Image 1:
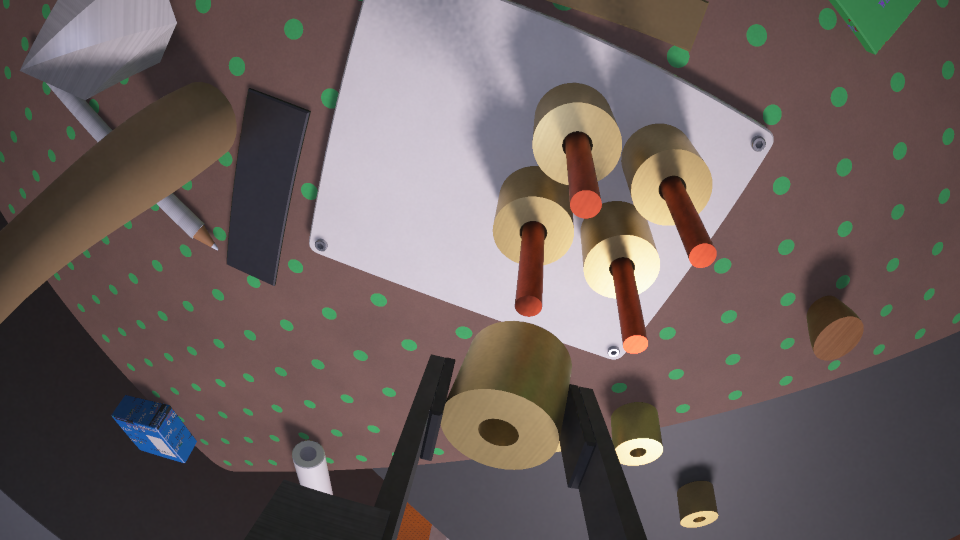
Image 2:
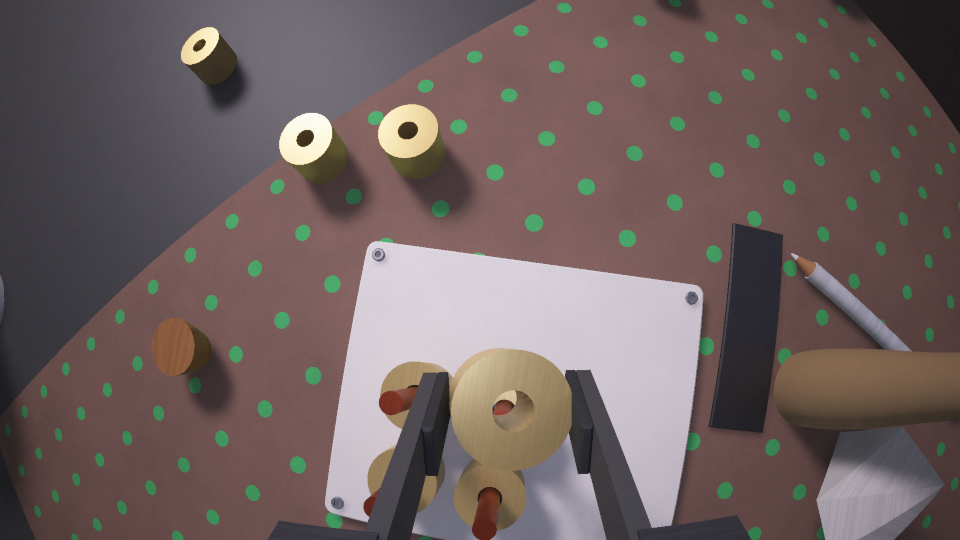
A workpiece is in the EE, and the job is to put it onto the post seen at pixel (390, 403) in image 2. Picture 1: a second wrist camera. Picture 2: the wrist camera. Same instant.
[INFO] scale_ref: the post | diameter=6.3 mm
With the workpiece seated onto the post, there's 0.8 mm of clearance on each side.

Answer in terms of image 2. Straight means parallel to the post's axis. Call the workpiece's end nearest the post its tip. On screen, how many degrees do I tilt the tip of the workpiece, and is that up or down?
4°, down
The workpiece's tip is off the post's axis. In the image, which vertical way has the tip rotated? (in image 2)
Up
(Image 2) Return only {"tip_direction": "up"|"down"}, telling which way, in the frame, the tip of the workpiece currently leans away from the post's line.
{"tip_direction": "up"}
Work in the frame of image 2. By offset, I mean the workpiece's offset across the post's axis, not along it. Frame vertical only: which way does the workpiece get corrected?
Toward the bottom
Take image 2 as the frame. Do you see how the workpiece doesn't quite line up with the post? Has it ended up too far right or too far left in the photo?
It's ended up too far right.
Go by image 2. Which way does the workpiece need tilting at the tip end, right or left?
Right
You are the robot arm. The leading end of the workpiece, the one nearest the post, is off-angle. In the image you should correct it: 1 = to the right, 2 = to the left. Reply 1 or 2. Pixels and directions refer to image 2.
1
